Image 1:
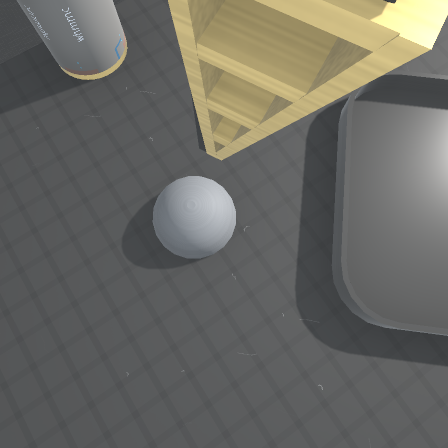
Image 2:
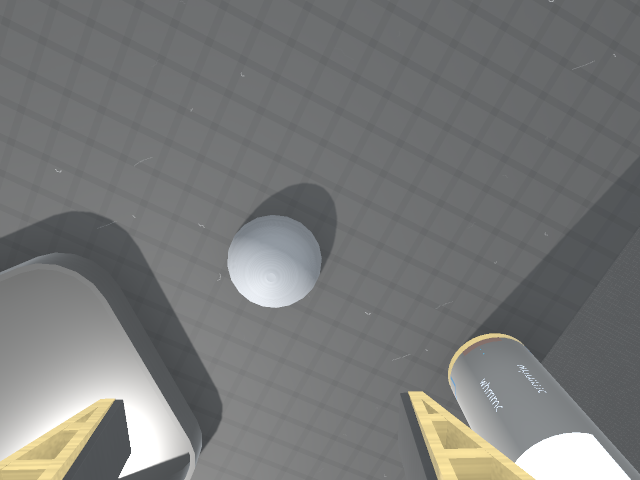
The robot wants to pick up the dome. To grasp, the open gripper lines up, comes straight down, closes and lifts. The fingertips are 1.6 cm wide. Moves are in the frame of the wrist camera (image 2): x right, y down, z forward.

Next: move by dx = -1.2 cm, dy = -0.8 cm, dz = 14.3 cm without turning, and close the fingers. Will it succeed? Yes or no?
No
